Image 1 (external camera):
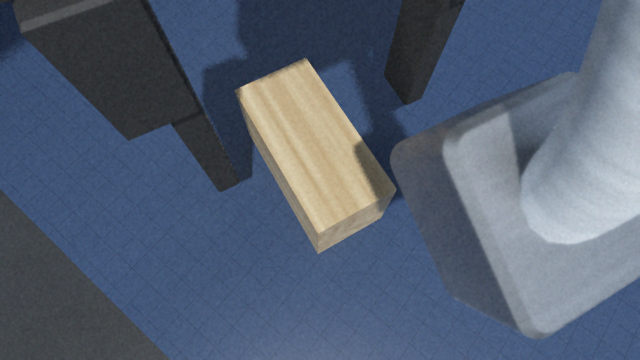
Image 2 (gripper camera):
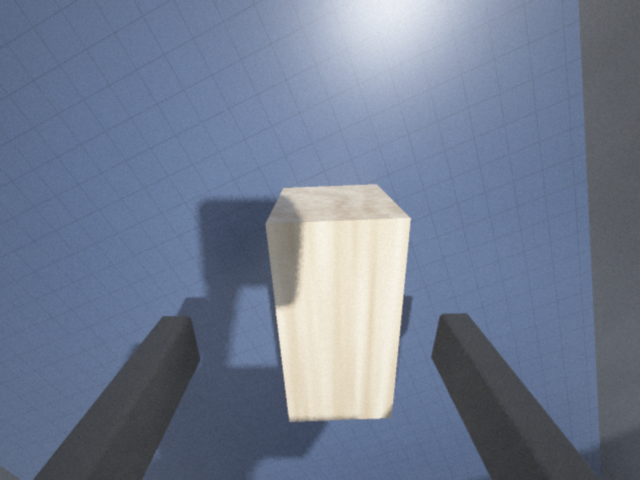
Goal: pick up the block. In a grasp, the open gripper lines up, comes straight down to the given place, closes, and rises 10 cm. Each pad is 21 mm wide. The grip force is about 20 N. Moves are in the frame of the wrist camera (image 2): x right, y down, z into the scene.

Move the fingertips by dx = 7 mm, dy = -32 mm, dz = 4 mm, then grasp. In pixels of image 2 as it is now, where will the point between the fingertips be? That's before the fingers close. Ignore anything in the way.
(334, 245)

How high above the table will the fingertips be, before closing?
15 mm

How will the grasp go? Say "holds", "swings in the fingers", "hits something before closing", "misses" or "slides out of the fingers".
holds

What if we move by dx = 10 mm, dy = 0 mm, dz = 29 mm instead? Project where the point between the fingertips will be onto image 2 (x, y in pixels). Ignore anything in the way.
(337, 314)

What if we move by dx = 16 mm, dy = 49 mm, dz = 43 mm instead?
(347, 401)
